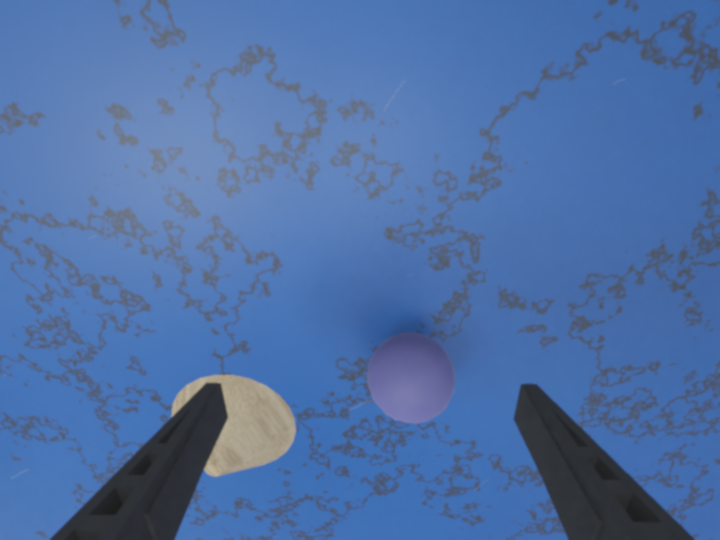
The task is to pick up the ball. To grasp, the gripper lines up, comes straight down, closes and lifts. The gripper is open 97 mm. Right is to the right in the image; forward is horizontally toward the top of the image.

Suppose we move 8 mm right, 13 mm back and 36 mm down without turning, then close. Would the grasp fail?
No

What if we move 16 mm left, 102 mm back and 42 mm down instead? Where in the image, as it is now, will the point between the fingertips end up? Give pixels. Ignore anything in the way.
(338, 486)

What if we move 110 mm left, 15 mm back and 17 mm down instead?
(93, 393)

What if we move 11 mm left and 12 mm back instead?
(335, 427)

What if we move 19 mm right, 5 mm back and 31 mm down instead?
(414, 355)

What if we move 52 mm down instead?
(369, 318)

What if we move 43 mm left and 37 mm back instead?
(254, 475)

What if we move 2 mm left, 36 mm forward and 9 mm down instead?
(365, 292)
